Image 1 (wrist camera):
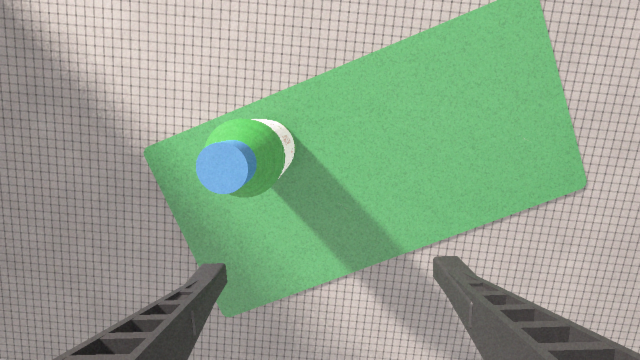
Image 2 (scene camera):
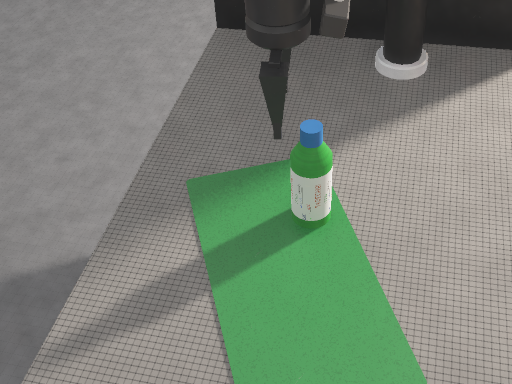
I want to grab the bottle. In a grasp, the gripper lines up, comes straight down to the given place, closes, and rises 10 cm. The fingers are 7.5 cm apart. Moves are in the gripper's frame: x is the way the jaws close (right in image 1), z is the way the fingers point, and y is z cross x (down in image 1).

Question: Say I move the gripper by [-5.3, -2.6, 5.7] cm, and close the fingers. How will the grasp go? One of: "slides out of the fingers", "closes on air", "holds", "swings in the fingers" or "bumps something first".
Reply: closes on air
